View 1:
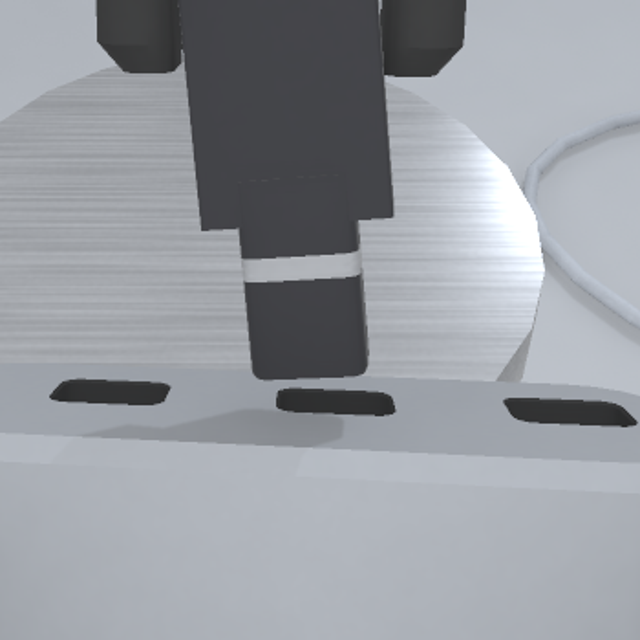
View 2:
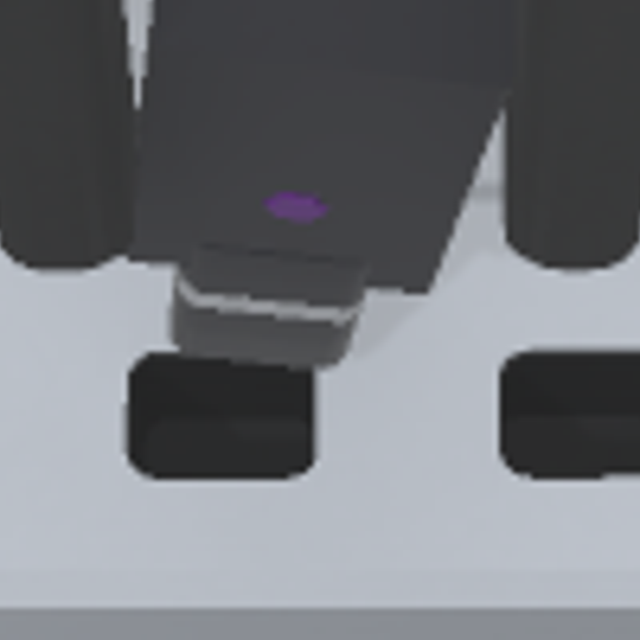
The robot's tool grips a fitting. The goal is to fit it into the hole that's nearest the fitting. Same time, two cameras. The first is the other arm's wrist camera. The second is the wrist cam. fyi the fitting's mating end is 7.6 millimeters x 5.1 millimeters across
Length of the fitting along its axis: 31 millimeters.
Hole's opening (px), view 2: (222, 414)
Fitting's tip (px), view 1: (311, 367)
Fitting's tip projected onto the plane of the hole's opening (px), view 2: (262, 332)
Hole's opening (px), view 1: (334, 401)
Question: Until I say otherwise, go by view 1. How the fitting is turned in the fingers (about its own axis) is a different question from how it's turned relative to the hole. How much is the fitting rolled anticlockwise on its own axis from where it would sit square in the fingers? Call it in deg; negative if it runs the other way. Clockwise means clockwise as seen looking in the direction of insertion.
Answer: -5
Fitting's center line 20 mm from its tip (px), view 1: (285, 66)
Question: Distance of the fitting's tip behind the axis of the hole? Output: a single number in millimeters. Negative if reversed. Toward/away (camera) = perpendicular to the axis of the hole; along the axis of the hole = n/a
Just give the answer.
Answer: -4
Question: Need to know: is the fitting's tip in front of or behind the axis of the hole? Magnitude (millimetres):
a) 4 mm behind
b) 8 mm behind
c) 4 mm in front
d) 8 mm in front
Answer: c
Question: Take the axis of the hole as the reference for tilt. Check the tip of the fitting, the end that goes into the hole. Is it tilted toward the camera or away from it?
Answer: Away from it
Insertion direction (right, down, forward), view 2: [0.00, 0.31, 0.95]
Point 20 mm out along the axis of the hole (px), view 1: (343, 117)
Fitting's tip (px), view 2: (260, 309)
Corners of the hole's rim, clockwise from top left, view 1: (280, 388), (388, 392), (394, 415), (278, 410)
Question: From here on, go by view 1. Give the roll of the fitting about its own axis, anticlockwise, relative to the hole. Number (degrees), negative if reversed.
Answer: -5
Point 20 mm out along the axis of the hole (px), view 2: (202, 270)
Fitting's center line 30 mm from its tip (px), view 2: (334, 16)
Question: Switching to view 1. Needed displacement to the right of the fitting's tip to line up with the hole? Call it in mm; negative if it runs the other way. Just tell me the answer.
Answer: 2
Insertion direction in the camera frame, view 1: [-0.02, 0.99, 0.11]
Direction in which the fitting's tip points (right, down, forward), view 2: [-0.11, 0.34, 0.93]
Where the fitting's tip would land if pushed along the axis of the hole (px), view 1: (310, 416)
